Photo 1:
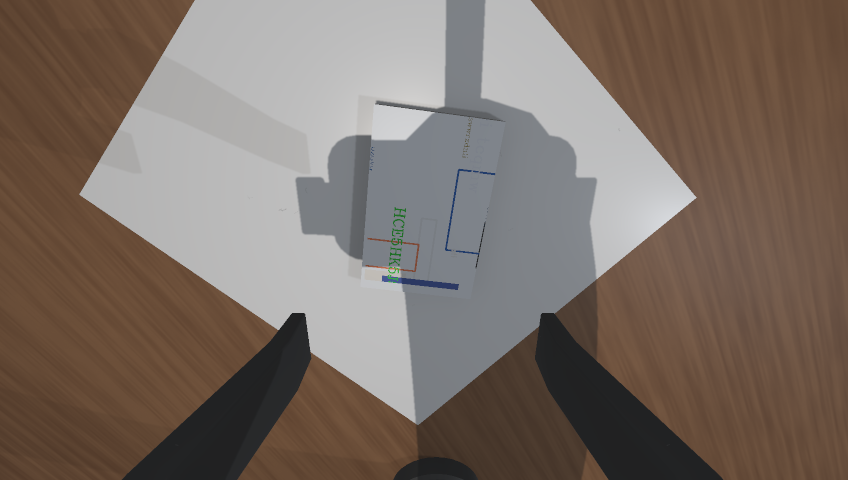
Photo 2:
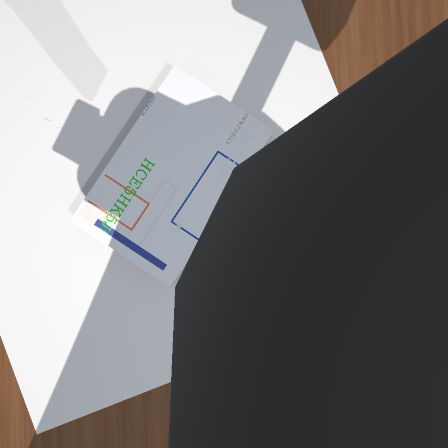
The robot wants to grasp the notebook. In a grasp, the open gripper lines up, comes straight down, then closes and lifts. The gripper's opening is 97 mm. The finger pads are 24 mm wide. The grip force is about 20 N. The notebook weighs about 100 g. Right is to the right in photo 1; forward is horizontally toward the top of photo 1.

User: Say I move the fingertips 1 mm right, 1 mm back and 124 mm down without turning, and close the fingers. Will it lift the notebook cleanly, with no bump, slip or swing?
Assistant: Yes.

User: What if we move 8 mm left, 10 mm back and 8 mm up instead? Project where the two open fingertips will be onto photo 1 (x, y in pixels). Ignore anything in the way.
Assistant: [287, 368] and [521, 368]

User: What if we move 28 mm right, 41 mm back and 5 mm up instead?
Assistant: [377, 419] and [591, 419]

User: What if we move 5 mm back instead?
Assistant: [309, 347] and [536, 347]

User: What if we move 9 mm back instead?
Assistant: [310, 353] and [535, 353]
